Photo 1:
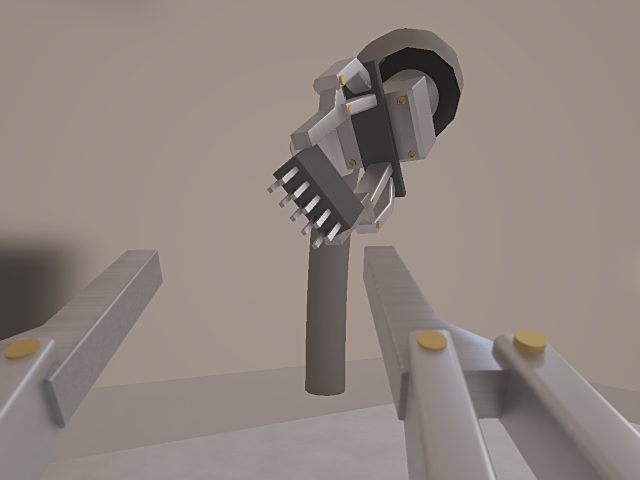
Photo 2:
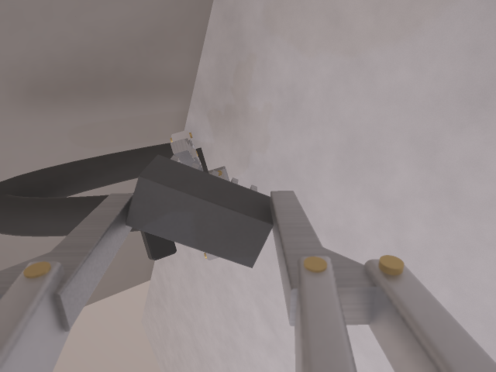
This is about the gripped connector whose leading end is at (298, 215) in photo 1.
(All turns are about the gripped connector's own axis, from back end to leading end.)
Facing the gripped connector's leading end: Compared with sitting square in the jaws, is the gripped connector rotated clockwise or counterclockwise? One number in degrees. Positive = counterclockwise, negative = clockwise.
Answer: 22
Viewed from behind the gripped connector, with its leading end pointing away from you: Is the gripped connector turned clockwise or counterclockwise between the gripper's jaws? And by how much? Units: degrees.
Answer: clockwise, 22°
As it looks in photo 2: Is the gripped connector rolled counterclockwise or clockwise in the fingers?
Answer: clockwise
